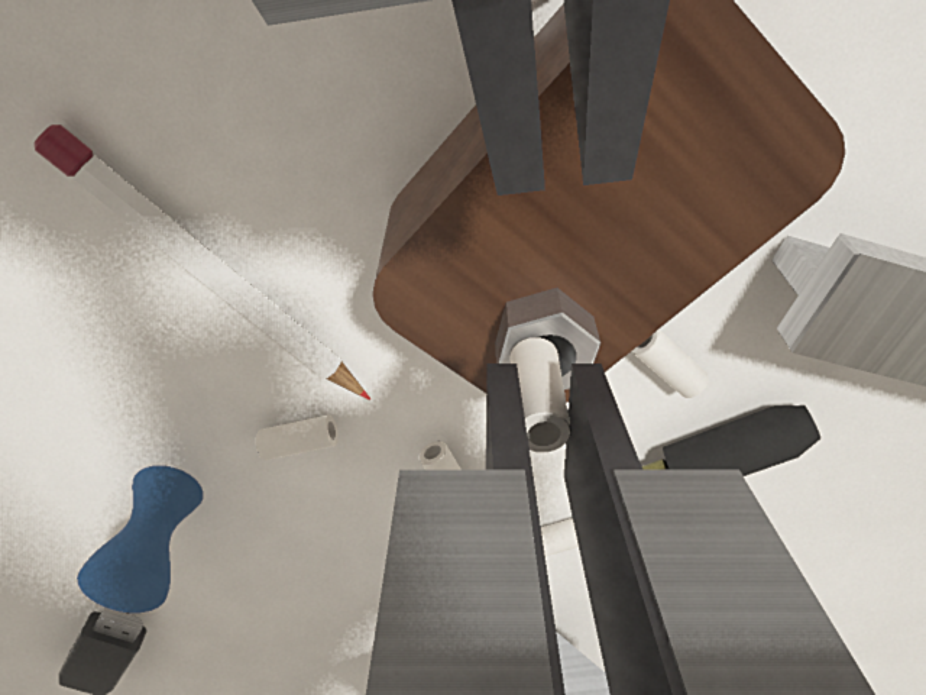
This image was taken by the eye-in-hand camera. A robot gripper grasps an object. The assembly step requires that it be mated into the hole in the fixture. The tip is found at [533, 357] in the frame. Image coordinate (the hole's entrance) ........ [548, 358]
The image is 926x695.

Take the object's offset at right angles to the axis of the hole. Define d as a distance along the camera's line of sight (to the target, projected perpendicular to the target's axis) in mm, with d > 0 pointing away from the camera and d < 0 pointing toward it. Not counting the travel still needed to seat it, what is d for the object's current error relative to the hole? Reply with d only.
-1.5

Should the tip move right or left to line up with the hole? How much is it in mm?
Right, 2.5 mm

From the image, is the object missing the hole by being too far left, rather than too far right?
Yes

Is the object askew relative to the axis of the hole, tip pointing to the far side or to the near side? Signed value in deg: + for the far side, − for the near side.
0

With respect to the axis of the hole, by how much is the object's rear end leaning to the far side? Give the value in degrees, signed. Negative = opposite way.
0

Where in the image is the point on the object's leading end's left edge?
[510, 360]

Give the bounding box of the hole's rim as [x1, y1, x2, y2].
[519, 334, 576, 380]

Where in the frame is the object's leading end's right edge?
[557, 353]

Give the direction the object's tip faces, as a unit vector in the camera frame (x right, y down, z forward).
[0.00, -0.57, 0.82]

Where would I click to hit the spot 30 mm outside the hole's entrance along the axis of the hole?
[567, 481]

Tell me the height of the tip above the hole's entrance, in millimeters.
1.1 mm

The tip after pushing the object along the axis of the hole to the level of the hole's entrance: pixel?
[533, 353]
